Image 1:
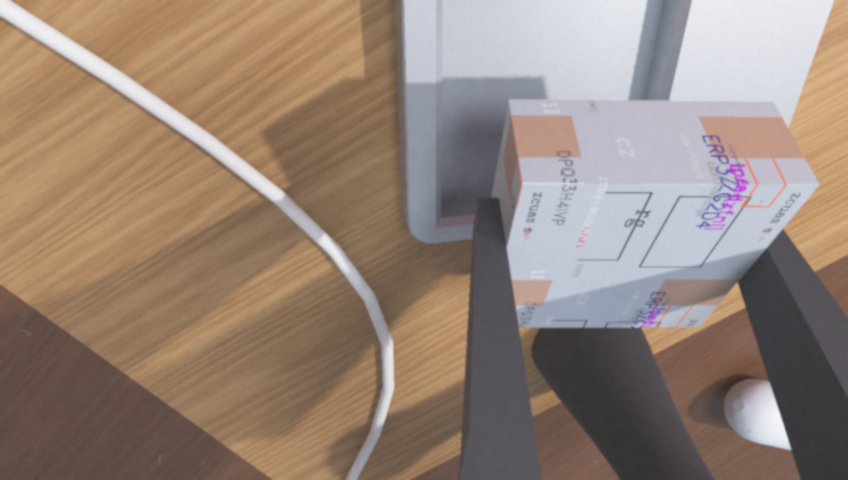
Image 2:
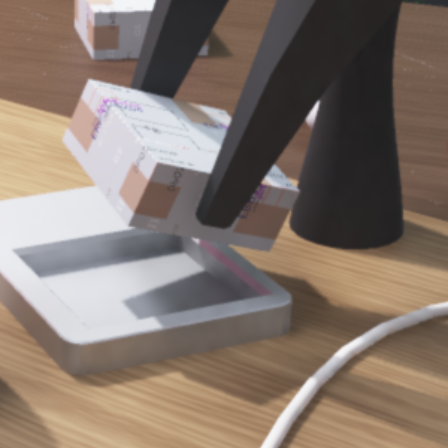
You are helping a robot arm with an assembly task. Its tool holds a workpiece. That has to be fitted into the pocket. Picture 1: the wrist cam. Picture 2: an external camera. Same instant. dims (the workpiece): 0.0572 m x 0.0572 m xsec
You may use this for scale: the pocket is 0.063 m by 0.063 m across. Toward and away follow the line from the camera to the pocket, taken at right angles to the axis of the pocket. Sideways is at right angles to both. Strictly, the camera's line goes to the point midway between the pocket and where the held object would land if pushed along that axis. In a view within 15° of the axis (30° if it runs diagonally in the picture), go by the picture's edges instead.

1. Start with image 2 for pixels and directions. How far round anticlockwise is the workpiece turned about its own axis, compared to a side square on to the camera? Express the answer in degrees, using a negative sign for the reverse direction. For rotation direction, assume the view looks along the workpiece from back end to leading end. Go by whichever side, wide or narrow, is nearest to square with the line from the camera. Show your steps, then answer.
Across its leading end, its midline runs from (93, 181) to (231, 208)
Square to the camera, that would run from (88, 159) to (240, 231)
So it's rolled about 36° anticlockwise
Final answer: 36

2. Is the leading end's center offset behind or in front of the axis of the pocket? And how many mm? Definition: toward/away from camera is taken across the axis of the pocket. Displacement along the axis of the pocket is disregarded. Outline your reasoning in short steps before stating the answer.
Image 2: leading end at (164, 195), pocket at (138, 271)
Image 1: leading end at (605, 189), pocket at (556, 111)
Let g be the gap along the axis, d the offset away from image 2's camera, and s the offset to the right in image 2
s ≈ 8.1 mm
In image 2 it looks 25.8 mm out along the axis: 0.91 g + 0.42 d = 25.8
In image 1 it looks 22.7 mm out along the axis: 0.53 g + 0.81 d + 0.26 s = 22.7
Solving: g = 23.8 mm, d = 9.8 mm
Final answer: Behind, 9.8 mm

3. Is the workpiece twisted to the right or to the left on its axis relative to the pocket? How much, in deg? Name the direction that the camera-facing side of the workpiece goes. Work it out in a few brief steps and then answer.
Across its leading end, its midline runs from (93, 181) to (231, 208)
Matched to the pocket, that would run from (93, 181) to (231, 208)
So it's rolled about 0°
Final answer: 0 degrees

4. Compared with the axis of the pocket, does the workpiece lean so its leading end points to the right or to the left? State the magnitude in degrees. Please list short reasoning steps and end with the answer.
Leading end at (164, 195)
20 mm back along its center line: (188, 144)
If it were straight, that would be at (166, 140)
The difference has a component of 22.2 px to the right
At about 2.99 px/mm, that's 22.2 / 2.99 = 7.4 mm
Its back end leans asin(7.4 / 20) = 22° that way, so its leading end points to the left
Final answer: Left, 22 degrees
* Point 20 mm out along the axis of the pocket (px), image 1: (586, 141)
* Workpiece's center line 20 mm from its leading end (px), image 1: (622, 254)
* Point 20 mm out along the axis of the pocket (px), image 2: (139, 217)
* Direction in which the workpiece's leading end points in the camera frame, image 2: [-0.38, 0.83, 0.40]
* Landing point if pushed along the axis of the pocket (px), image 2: (162, 259)
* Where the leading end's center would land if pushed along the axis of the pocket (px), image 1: (568, 149)
